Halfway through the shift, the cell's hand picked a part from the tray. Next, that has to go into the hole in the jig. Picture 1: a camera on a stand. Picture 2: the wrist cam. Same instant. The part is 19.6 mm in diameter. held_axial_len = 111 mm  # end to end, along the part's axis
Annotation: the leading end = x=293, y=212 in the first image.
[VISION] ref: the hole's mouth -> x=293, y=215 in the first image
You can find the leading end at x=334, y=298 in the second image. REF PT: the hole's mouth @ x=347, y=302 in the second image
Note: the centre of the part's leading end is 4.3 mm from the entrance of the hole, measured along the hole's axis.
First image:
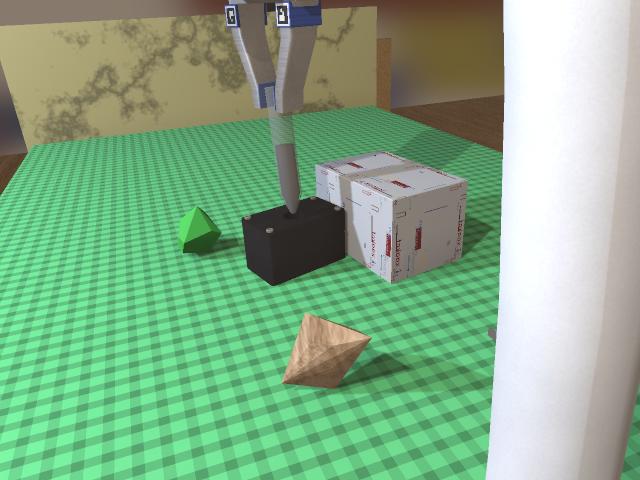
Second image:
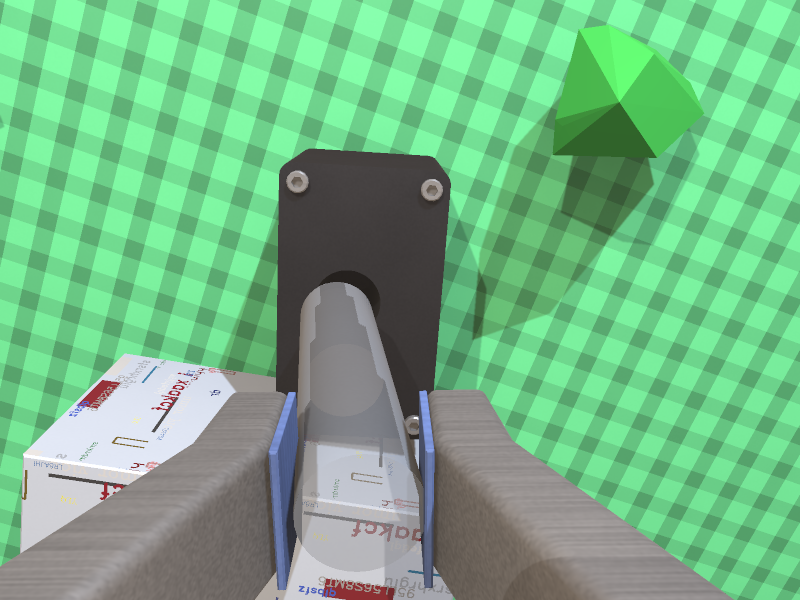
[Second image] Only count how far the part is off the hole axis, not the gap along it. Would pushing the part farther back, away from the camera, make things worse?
No
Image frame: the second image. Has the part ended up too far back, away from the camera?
No
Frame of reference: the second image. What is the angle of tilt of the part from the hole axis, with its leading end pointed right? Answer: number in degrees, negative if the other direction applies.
-6
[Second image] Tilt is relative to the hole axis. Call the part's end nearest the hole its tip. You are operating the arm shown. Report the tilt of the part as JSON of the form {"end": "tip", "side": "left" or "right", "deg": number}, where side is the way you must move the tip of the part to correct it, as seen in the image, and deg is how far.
{"end": "tip", "side": "right", "deg": 6}
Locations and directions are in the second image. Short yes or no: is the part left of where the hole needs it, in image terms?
Yes
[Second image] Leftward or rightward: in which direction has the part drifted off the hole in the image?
Leftward
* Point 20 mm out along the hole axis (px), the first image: x=292, y=195
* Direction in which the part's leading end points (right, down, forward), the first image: [0.11, 0.93, 0.35]
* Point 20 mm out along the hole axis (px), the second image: x=343, y=323
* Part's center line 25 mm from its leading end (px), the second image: x=337, y=325
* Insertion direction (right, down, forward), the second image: [-0.01, -0.28, 0.96]
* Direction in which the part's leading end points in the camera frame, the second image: [-0.12, -0.29, 0.95]
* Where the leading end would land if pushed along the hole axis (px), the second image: x=335, y=294
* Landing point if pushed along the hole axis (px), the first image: x=293, y=217
